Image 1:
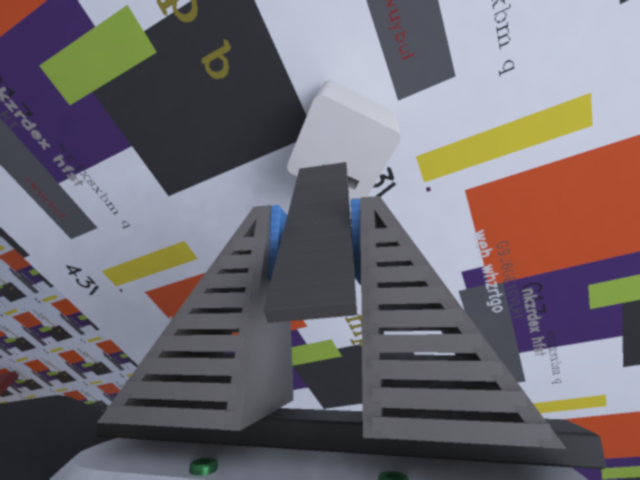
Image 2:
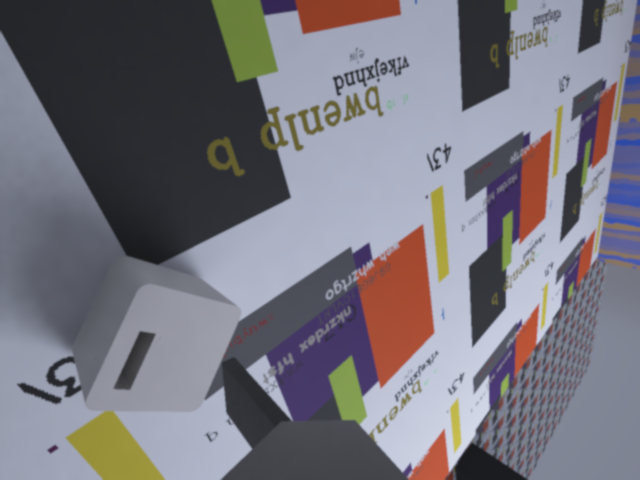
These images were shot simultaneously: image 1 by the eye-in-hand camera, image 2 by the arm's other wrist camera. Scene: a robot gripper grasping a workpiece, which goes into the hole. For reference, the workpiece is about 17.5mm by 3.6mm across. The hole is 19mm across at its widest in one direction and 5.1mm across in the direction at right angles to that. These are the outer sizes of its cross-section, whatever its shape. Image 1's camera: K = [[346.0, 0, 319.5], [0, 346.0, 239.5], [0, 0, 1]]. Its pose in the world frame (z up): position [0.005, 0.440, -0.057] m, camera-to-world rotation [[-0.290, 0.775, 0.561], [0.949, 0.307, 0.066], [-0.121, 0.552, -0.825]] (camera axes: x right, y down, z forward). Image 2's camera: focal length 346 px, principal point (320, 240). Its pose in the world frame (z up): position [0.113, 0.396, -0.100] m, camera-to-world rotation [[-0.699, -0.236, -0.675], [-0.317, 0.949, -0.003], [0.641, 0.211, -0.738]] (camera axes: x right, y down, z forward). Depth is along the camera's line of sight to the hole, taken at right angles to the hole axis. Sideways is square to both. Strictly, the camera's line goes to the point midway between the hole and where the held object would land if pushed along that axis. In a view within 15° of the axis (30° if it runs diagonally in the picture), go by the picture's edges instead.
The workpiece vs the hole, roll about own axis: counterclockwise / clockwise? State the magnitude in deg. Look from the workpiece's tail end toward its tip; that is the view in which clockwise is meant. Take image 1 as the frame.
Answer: Counterclockwise, 32.8 degrees

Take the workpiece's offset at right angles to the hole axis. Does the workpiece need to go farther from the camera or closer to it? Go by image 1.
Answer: Farther from the camera, by 15.4 mm.

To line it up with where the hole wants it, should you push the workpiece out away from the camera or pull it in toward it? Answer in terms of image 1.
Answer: Push out

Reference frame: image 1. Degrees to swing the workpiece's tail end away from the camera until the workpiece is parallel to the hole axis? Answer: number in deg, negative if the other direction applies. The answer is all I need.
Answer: +2.2

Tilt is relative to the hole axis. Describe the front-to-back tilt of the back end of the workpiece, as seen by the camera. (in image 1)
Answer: Leaning toward the camera
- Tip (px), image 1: (323, 169)
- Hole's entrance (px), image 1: (339, 177)
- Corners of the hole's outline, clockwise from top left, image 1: (323, 164), (359, 181), (354, 190), (318, 173)
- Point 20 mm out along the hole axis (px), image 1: (335, 196)
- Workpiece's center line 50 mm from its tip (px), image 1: (316, 242)
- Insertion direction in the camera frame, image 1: [0.12, -0.55, 0.82]
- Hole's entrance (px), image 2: (135, 360)
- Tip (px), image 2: (229, 385)
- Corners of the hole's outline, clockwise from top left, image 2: (139, 331), (156, 333), (130, 389), (112, 389)
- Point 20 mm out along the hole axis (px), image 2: (153, 395)
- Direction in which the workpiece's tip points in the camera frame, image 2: [-0.65, -0.29, 0.70]
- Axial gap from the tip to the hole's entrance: 31.7 mm
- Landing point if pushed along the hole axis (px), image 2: (188, 336)
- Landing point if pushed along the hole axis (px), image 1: (331, 142)
